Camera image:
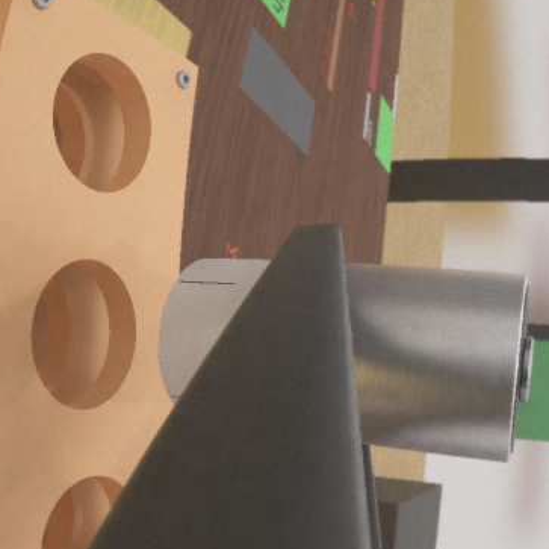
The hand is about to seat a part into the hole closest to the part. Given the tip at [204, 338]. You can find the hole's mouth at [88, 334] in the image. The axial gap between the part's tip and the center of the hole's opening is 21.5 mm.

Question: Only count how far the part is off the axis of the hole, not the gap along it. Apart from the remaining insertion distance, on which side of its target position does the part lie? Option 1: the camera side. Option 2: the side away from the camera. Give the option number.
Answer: 2
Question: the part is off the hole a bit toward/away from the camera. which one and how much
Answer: away, 6 mm
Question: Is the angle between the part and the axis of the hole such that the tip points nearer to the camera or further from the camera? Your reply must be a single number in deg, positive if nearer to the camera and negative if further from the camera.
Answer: 2
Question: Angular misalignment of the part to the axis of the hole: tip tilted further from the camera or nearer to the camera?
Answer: nearer
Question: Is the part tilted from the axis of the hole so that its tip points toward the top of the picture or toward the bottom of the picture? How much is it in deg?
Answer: up, 2°
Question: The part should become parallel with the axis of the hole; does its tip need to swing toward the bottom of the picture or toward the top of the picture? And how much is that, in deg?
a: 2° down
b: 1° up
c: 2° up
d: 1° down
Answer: a
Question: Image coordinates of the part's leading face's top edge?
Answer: [211, 259]
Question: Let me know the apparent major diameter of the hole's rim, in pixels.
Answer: 151 px
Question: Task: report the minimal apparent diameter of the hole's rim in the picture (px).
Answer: 104 px
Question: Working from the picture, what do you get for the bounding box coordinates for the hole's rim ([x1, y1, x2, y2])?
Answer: [31, 259, 136, 409]
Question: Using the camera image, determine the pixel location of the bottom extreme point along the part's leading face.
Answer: [198, 417]
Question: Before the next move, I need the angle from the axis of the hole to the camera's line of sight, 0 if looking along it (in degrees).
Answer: 44°
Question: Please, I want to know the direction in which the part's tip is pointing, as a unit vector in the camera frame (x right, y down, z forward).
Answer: [-0.95, -0.10, 0.29]
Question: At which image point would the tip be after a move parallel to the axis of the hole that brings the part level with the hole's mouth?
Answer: [109, 333]
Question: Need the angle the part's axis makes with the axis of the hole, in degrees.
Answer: 3°
